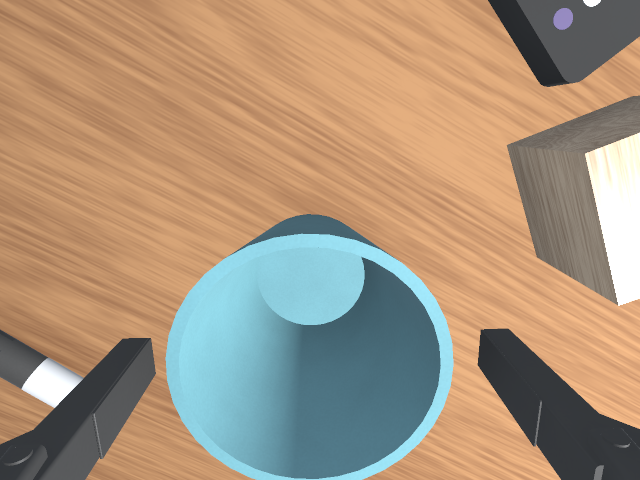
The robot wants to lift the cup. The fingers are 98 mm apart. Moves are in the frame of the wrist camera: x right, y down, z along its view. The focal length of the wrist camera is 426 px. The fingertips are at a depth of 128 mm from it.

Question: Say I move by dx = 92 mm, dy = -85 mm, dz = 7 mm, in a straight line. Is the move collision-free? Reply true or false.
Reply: false
